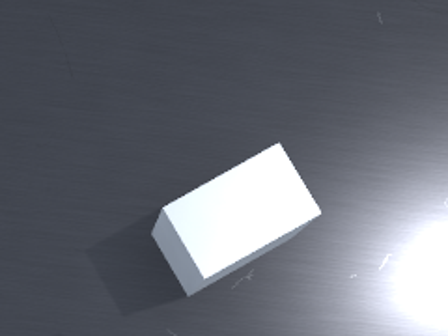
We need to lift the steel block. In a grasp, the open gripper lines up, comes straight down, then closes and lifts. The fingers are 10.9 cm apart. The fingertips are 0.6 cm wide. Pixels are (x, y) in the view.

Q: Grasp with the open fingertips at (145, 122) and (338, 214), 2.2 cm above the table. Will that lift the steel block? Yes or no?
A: No
